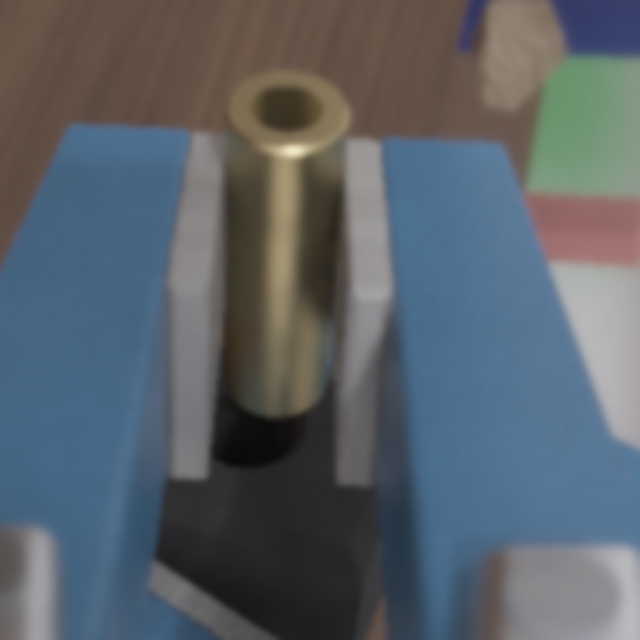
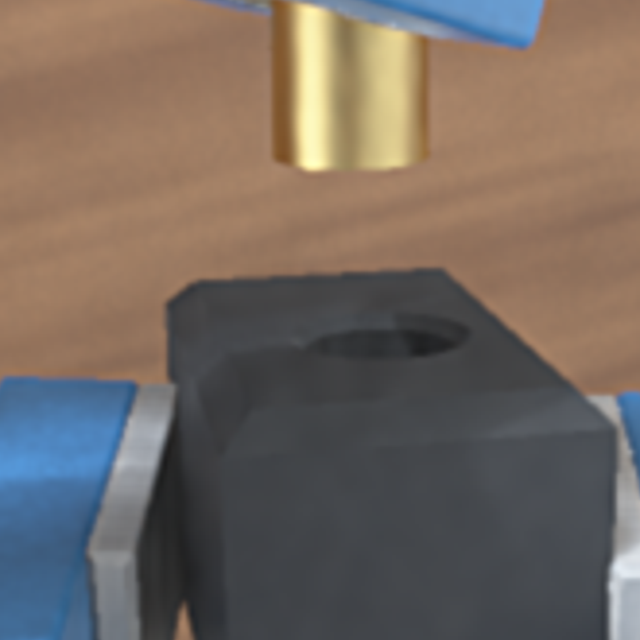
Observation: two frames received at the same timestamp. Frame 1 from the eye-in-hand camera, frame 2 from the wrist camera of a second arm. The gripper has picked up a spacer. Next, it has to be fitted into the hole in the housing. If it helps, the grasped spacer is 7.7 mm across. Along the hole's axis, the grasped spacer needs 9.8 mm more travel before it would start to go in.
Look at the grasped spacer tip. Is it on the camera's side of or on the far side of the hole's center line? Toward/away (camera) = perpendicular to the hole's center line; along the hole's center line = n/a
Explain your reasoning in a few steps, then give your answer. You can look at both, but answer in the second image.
The second image: leading end at (351, 156), hole at (381, 334)
The first image: leading end at (275, 374), hole at (247, 423)
Let g be the gap along the axis, d the offset away from the second image's camera, and s the offset to the right in the second image
s ≈ -1.4 mm
In the second image it looks 8.7 mm out along the axis: 0.97 g + 0.26 d = 8.7
In the first image it looks 2.0 mm across the axis (right is positive): -0.86 d + 0.51 s = 2.0
Solving: g = 9.8 mm, d = -3.2 mm
So: Camera's side
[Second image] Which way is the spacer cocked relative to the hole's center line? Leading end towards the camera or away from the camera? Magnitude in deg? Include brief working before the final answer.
If it were straight, the spacer would be seen about 81° from end-on
It's seen about 81° from end-on
Its rear end leans 81 - 81 = 0°
So: 0 degrees
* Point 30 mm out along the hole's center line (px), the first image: (253, 142)
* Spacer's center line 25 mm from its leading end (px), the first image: (286, 116)
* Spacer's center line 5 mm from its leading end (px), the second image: (350, 54)
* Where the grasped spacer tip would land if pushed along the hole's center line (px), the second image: (353, 351)
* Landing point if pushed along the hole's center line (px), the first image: (272, 453)
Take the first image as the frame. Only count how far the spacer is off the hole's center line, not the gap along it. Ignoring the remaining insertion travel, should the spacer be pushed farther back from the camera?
Yes.
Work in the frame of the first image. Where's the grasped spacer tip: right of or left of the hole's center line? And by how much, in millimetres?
Right, 2.0 mm
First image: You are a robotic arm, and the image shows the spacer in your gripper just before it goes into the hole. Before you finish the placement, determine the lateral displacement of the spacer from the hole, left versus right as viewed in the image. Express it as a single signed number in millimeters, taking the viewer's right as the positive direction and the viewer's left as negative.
+2.0 mm
